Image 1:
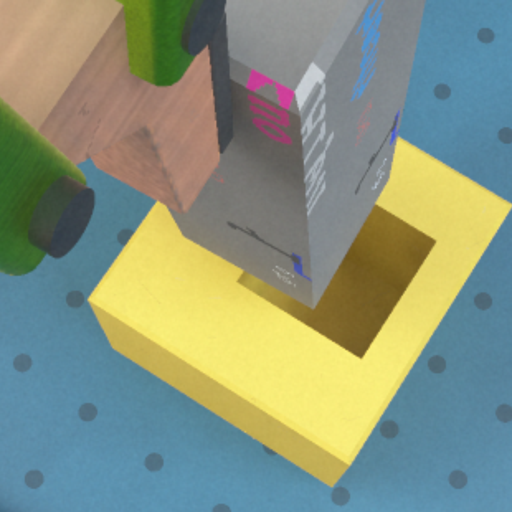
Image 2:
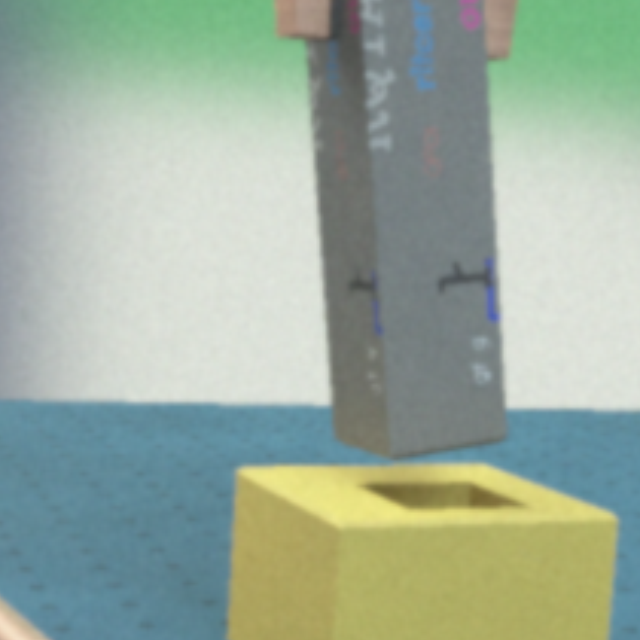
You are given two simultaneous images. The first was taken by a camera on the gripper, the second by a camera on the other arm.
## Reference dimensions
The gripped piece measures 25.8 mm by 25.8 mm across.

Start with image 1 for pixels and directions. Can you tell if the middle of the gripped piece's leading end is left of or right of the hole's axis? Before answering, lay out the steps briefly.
Tip at (286, 210), hole at (337, 261)
Gap along the axis ≈ 8.5 mm
Pushed straight in, it lands at (284, 228)
Its miss has a component of 58.9 px left
Scale that way ≈ 5.54 px/mm
Offset = 58.9 / 5.54 = 10.6 mm
=> left

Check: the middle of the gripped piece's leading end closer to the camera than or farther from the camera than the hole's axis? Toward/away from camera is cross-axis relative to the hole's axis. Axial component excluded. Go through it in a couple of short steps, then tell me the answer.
Image 1: tip at (286, 210), hole at (337, 261)
Image 2: tip at (419, 442), hole at (441, 495)
Let g be the gap along the axis, d the offset away from image 1's camera, and s the offset to the right in image 1
s ≈ -10.6 mm
In image 1 it looks 6.0 mm out along the axis: 0.34 g + 0.94 d + 0.08 s = 6.0
In image 2 it looks 10.2 mm out along the axis: 0.98 g + 0.13 d - 0.12 s = 10.2
Solving: g = 8.6 mm, d = 4.2 mm
=> farther

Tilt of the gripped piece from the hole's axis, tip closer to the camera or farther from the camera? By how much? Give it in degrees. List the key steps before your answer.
If it were straight, the gripped piece would be seen about 22° from end-on
It's seen about 16° from end-on
Its top leans 22 - 16 = 6° closer to the camera, so its tip points farther from the camera
=> 6° farther

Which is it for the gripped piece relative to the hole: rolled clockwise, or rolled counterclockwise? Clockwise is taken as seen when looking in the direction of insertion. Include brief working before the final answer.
Across its tip, its midline runs from (227, 178) to (345, 242)
Matched to the hole, that would run from (229, 175) to (343, 245)
So it's rolled about 2° counterclockwise
=> counterclockwise

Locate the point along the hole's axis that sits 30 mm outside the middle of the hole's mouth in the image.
(356, 195)

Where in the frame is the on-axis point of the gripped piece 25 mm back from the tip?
(279, 163)

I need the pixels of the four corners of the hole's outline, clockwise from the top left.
(314, 166), (437, 241), (361, 359), (236, 281)

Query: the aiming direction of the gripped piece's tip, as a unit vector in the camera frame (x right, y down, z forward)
[0.06, 0.09, 0.99]

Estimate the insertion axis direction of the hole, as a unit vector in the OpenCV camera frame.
[-0.02, 0.20, 0.98]

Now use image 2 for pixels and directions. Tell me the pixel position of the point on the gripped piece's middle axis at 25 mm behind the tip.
(411, 319)

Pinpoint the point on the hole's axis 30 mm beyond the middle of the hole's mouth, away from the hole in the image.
(452, 342)

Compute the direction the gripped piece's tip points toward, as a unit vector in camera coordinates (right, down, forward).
[0.06, 0.98, 0.17]

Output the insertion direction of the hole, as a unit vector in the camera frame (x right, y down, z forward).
[-0.07, 0.99, 0.12]

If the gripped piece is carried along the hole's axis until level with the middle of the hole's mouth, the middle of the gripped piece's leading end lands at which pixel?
(416, 484)

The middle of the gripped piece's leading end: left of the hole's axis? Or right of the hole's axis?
left
